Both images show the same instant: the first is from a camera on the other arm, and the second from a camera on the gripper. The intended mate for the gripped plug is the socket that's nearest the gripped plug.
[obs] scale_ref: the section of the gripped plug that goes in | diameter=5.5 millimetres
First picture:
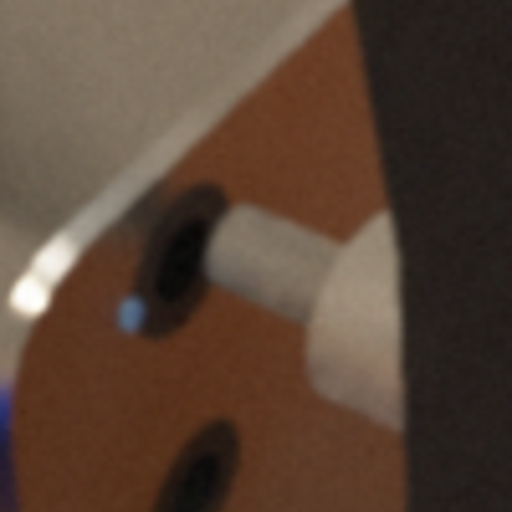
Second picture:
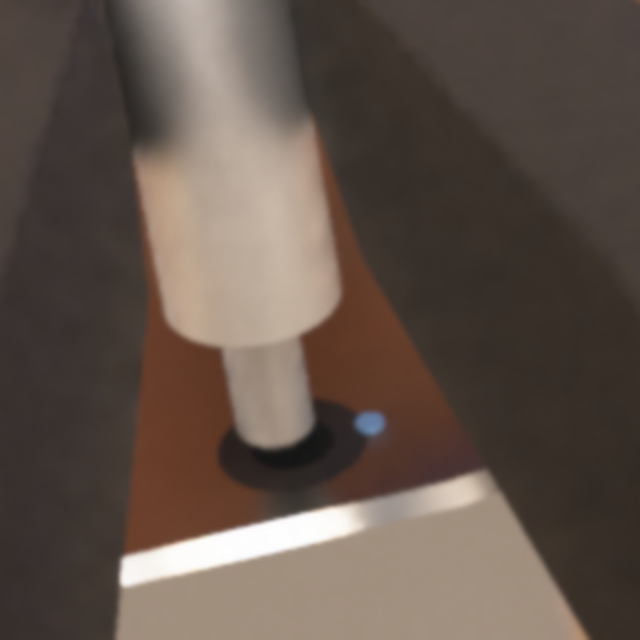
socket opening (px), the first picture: x=181, y=261
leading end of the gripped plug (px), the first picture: x=222, y=240
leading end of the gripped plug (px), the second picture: x=277, y=432
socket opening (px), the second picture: x=292, y=443
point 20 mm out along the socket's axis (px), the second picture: x=235, y=198
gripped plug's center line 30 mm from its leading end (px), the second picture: x=206, y=48
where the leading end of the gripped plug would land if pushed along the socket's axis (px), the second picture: x=284, y=465
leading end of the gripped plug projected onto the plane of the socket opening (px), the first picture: x=188, y=226
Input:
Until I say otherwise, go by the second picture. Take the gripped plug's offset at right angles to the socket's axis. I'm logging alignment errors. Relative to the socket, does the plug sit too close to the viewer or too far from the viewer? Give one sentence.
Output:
It sits too close to the viewer.
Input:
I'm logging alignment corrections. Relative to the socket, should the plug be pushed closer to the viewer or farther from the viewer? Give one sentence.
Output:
It should be pushed farther from the viewer.
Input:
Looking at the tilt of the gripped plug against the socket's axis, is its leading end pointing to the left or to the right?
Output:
left
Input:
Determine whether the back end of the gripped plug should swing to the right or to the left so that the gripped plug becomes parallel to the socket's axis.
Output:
left
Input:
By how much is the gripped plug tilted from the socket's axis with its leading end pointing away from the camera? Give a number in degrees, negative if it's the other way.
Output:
1
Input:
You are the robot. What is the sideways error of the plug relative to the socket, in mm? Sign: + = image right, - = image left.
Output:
-0.9 mm
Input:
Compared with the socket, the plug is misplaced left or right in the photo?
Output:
Left
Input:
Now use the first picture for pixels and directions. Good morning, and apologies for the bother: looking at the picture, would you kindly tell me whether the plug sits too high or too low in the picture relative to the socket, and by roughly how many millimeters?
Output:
Too high, by 2.3 mm
